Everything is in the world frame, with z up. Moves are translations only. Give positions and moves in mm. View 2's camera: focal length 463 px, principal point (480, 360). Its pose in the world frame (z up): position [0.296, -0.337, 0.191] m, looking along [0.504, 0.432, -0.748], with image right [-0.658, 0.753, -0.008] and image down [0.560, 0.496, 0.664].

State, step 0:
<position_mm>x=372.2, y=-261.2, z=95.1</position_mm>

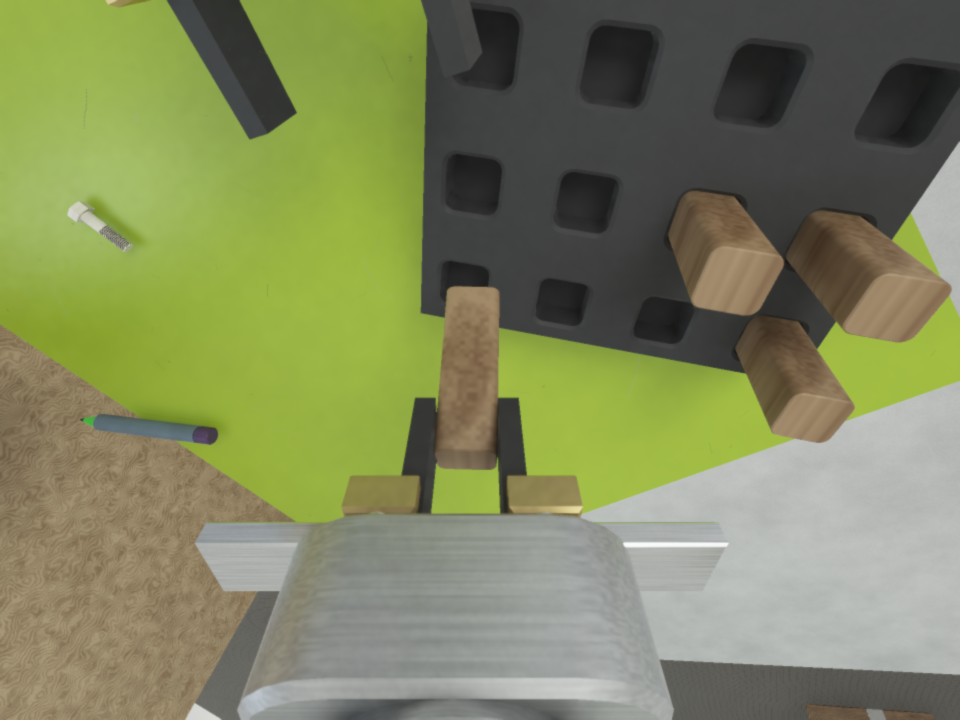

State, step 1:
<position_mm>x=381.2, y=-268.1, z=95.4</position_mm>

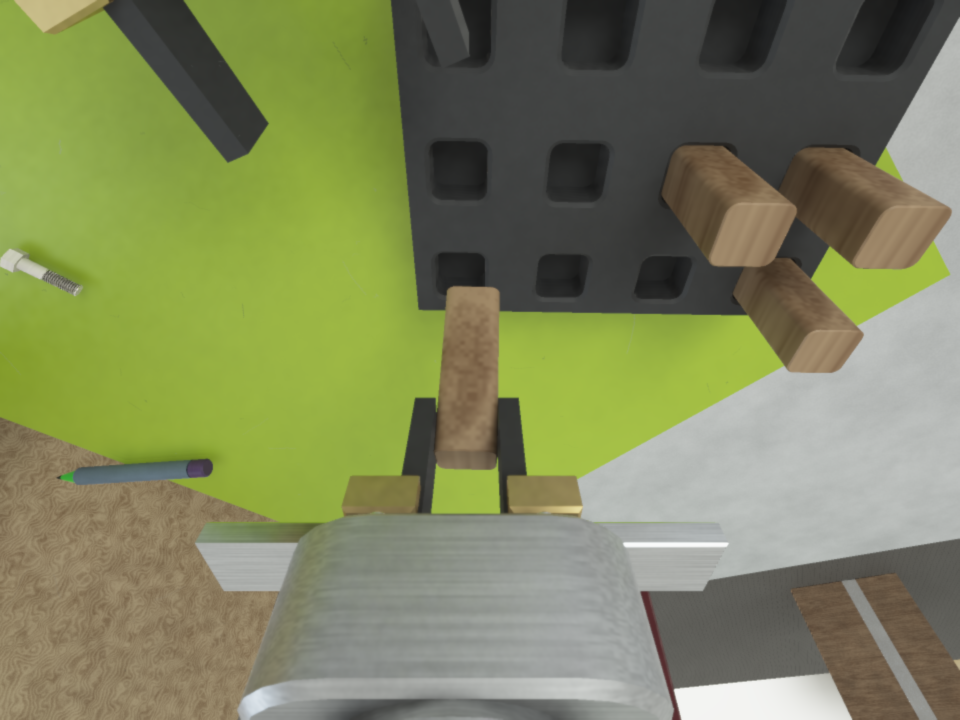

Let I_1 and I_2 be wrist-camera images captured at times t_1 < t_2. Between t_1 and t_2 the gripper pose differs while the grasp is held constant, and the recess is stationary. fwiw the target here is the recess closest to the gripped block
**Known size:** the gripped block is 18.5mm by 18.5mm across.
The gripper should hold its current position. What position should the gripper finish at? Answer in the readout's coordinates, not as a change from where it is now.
x=381.2, y=-268.1, z=95.4
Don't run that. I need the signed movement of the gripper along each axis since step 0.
x=9.0, y=-6.9, z=0.3
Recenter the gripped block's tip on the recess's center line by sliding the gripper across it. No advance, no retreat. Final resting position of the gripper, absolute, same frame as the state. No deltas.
x=385.8, y=-271.6, z=95.4
